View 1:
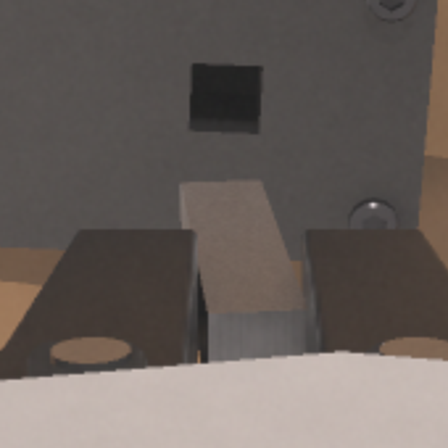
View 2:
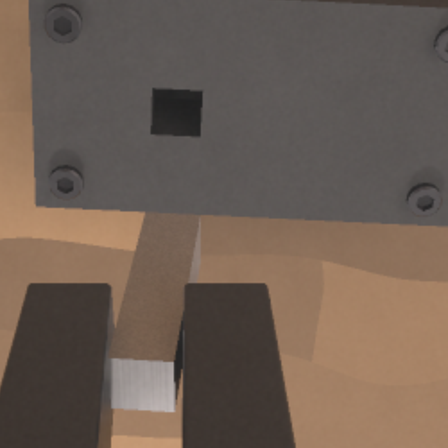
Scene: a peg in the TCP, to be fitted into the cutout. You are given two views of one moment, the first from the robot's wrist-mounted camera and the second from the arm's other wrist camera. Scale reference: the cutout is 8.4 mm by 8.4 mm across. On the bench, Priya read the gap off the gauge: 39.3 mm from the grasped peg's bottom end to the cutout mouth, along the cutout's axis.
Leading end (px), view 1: [221, 219]
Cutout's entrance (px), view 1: [225, 98]
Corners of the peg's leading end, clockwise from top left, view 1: [180, 182], [260, 180], [260, 255], [181, 258]
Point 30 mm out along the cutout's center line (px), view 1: [225, 190]
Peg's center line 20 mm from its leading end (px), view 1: [242, 301]
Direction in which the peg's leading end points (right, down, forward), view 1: [-0.10, -0.22, 0.97]
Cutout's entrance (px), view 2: [176, 112]
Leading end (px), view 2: [173, 236]
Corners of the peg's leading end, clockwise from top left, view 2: [145, 212], [200, 214], [200, 261], [146, 258]
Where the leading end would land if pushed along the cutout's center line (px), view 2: [178, 116]
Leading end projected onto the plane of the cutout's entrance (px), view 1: [222, 93]
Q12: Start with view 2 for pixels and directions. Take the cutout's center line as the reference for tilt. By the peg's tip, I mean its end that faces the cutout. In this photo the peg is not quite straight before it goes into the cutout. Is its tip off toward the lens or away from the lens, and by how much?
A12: Toward the lens, 2.7°
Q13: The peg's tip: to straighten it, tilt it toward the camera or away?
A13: Away, by 2.7°.
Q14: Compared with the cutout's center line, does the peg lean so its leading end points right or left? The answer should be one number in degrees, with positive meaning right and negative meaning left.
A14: 5.2
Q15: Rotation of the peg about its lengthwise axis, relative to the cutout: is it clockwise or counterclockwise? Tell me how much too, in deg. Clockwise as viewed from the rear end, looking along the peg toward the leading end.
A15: 3.0 degrees counterclockwise
